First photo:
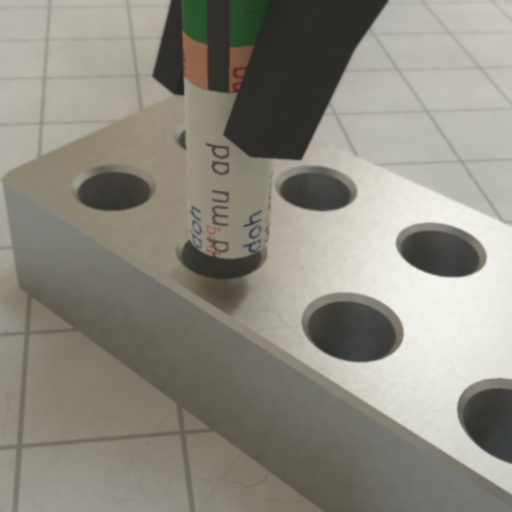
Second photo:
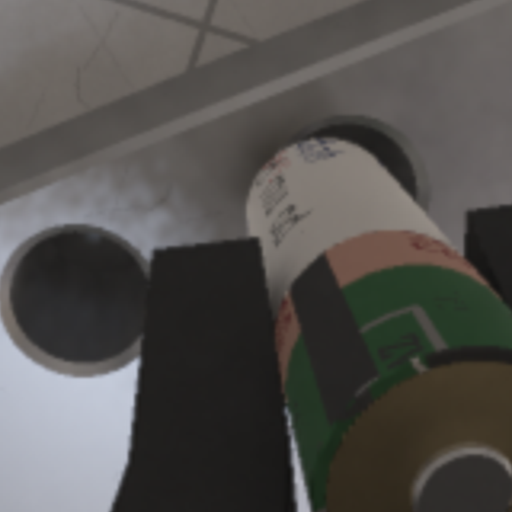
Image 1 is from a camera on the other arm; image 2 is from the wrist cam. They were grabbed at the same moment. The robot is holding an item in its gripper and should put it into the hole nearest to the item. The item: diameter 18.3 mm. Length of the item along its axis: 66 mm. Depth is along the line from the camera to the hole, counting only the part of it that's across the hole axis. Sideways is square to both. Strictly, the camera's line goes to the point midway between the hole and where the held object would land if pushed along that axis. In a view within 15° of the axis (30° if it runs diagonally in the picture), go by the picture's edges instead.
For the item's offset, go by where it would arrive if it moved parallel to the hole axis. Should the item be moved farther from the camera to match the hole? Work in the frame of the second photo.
Yes

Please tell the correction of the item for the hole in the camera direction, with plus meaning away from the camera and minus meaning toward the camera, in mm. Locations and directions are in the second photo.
+2 mm

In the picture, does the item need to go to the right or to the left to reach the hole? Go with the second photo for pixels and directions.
It needs to go to the right.

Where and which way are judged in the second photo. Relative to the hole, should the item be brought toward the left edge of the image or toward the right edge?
It should be brought toward the right edge.

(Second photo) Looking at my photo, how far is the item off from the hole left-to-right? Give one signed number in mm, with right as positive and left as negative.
-4 mm

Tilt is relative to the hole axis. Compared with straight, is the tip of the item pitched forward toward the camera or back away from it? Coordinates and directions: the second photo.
The tip is pitched back away from the camera.

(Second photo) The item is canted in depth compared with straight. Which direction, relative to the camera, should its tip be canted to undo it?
Toward the camera
